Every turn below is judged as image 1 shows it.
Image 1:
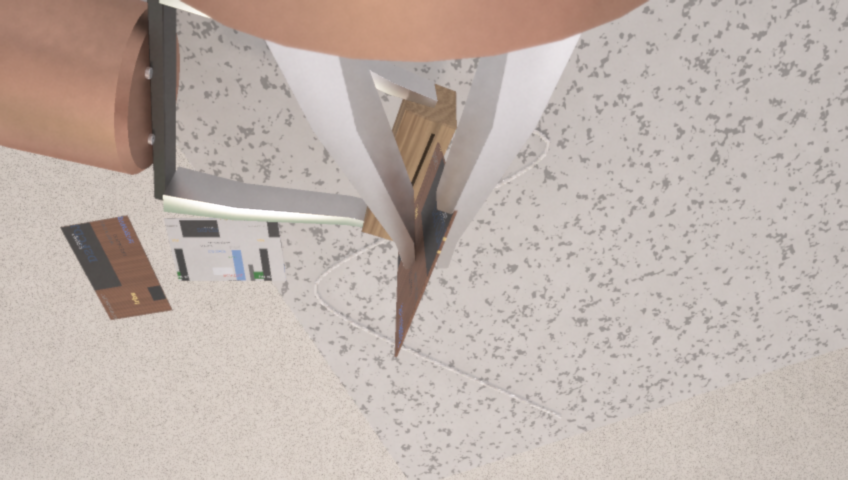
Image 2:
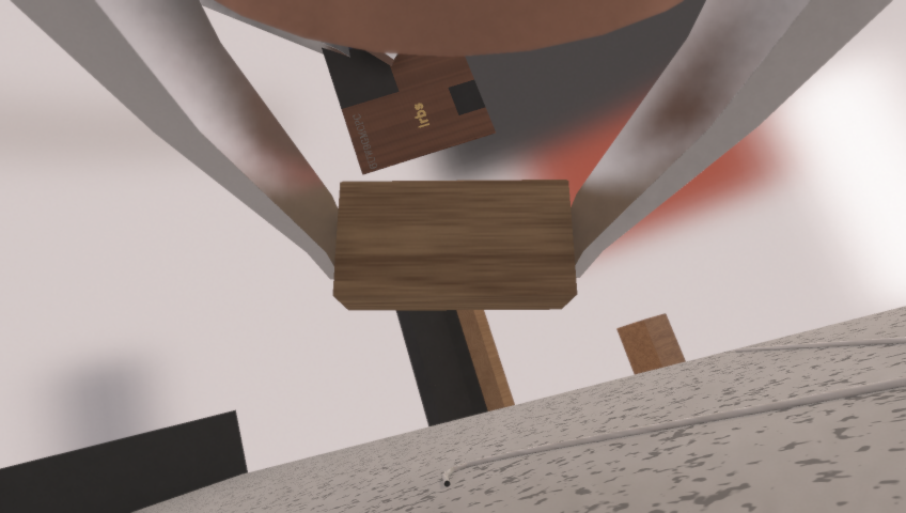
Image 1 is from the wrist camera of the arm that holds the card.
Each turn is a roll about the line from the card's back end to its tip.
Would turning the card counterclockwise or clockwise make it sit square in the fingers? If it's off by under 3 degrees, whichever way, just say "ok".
counterclockwise
